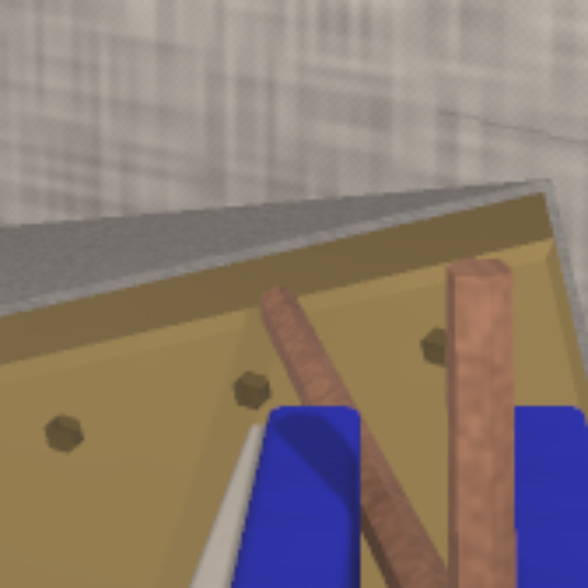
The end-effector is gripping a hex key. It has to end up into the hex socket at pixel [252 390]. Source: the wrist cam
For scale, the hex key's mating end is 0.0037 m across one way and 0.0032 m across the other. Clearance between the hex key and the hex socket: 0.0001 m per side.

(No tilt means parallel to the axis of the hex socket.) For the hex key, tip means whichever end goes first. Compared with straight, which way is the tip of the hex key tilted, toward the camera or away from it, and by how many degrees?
Away from the camera, 7°
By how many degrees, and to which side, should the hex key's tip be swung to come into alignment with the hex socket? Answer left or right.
13 degrees, right
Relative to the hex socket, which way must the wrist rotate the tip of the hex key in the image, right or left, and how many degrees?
Right, 13 degrees
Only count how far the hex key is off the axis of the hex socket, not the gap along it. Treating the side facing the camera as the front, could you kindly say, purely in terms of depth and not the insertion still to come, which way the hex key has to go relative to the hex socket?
Toward the back
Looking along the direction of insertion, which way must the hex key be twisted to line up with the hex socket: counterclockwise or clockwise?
counterclockwise
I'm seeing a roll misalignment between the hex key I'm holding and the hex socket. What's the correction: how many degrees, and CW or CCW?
13° CCW
